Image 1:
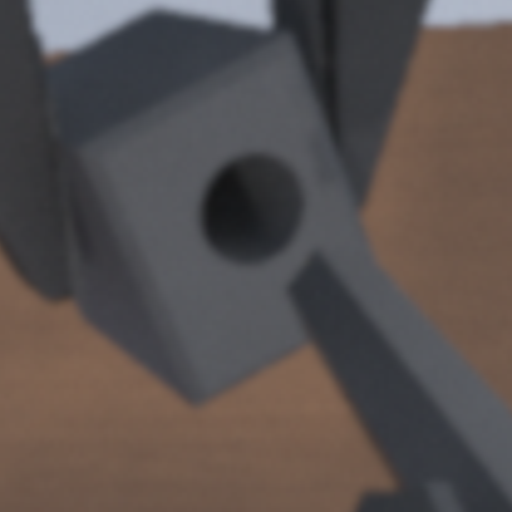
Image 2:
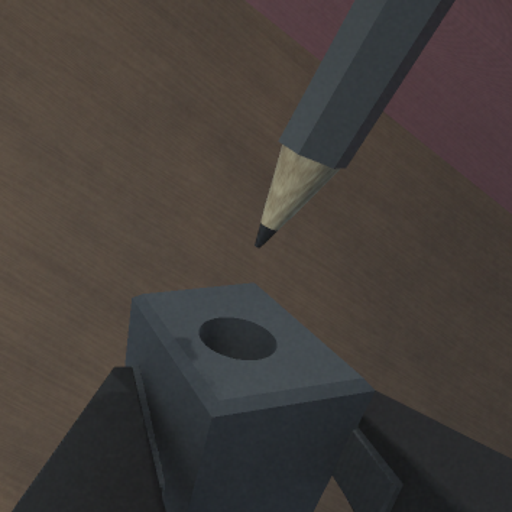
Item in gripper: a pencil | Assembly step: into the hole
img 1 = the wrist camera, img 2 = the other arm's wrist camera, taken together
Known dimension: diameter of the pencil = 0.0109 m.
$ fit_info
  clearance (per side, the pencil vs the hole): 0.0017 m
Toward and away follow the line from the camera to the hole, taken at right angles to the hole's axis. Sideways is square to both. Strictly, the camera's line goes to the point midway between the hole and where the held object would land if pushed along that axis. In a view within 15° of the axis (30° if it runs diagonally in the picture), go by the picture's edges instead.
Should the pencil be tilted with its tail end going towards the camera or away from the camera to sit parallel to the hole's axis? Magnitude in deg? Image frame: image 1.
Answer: 14 degrees away

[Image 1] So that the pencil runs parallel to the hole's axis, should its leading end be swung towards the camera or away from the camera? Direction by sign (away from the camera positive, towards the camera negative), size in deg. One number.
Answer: -14

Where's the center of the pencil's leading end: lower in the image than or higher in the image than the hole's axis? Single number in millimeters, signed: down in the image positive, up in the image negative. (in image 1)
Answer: 2.4

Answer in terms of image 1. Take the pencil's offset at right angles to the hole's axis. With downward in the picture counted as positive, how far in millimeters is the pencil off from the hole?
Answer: +2.4 mm

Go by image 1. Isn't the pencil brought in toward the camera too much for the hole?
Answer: No

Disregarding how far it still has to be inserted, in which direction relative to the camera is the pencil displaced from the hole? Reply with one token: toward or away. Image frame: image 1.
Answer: away

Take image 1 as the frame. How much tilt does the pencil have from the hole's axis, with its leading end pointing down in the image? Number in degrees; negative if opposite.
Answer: -7

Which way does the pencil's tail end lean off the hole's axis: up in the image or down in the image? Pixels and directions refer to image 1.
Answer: down
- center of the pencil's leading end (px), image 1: (311, 259)
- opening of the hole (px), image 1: (252, 209)
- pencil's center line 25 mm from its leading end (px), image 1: (351, 314)
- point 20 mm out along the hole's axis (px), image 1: (323, 241)
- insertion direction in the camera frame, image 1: [-0.28, -0.32, 0.90]
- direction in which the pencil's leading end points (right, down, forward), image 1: [-0.01, -0.34, 0.94]
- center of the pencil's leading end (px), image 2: (257, 246)
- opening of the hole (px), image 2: (237, 337)
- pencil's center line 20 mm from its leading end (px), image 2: (328, 126)
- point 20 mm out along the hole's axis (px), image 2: (264, 235)
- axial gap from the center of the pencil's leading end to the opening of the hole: 17.0 mm
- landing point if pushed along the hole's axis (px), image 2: (235, 329)
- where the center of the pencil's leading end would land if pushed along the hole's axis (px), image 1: (252, 231)

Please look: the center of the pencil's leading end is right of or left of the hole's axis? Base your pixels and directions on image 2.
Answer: left

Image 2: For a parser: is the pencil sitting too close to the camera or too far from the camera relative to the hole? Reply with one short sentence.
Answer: It is too far from the camera.

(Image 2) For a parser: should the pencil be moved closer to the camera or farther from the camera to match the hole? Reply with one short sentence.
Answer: It should be moved closer to the camera.
